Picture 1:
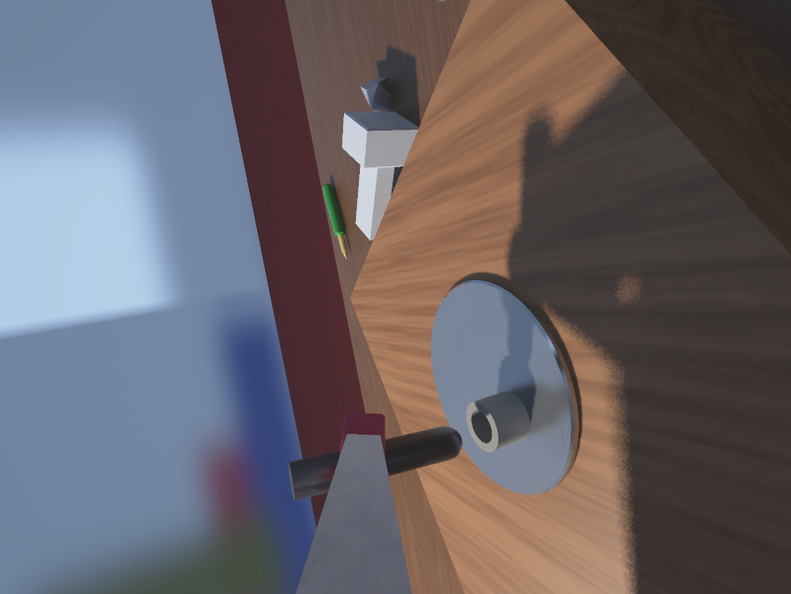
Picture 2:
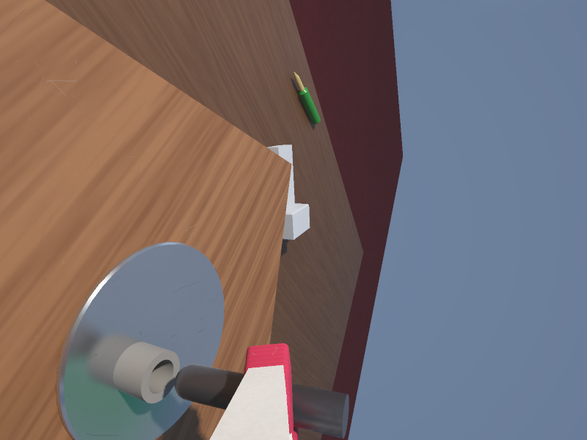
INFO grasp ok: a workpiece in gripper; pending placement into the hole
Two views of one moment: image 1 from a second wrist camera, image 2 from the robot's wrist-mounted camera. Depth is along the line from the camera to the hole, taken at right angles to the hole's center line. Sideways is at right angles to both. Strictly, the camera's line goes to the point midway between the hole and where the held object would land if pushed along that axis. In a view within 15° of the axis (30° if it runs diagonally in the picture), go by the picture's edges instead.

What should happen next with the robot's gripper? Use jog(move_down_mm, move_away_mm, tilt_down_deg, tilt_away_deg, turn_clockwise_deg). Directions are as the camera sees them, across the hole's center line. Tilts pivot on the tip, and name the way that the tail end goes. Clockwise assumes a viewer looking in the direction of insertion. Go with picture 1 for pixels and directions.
jog(-1.0, -1.3, 5, -4, 0)
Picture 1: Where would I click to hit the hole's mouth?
(481, 426)
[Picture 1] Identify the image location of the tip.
(460, 439)
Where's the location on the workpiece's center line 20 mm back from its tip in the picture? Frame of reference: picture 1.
(384, 458)
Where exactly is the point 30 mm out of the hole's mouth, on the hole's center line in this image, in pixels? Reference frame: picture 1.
(374, 465)
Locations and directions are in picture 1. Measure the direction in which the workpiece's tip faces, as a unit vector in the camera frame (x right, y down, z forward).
[0.94, -0.13, 0.32]
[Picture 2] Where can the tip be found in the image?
(178, 378)
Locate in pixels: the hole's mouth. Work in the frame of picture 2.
(161, 376)
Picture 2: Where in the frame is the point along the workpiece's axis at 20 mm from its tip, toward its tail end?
(250, 394)
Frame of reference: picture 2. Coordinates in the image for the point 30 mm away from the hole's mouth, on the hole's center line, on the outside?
(261, 413)
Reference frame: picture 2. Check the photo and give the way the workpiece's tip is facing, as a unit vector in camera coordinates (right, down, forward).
[-0.94, -0.03, 0.34]
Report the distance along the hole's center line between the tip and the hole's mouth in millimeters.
6 mm
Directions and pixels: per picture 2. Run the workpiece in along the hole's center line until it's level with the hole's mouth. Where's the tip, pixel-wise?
(159, 372)
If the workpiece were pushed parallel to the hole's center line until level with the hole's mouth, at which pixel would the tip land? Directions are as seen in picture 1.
(480, 431)
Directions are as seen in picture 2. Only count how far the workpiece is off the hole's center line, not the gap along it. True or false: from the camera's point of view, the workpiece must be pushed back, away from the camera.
True
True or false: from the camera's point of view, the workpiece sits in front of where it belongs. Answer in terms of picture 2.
True
